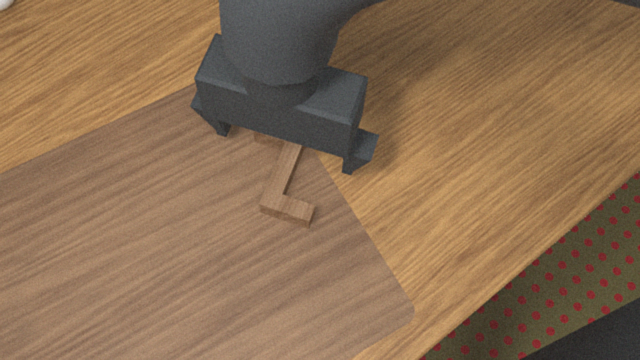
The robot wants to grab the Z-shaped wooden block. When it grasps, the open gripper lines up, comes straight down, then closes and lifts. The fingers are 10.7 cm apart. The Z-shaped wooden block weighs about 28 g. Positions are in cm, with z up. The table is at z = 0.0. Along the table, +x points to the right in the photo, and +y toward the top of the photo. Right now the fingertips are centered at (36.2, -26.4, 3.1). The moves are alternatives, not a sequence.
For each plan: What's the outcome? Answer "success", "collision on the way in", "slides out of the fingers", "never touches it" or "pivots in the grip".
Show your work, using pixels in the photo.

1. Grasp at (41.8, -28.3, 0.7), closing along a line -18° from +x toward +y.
Open fingertips: (291, 162) and (403, 197)
Their height above the table: 0.7 cm
Way in: a finger hits the Z-shaped wooden block at (291, 150).
Answer: collision on the way in

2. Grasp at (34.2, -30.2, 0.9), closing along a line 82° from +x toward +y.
Open fingertips: (252, 255) and (272, 145)
Their height above the table: 0.9 cm
Way in: a finger hits the Z-shaped wooden block at (278, 138).
Answer: collision on the way in

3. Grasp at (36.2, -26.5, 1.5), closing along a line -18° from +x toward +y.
Open fingertips: (230, 141) and (342, 175)
Their height above the table: 1.5 cm
Way in: clear.
The fingers overlap it by 0.6 cm from their tips.
Width at the pads: 1.5 cm
Once gripped, the pads press on it head-on.
Weight: about 28 g
Center of mass: (283, 172), 1.2 cm horizontally from the middle of where it's gripped
The pads can hold that.
Answer: success
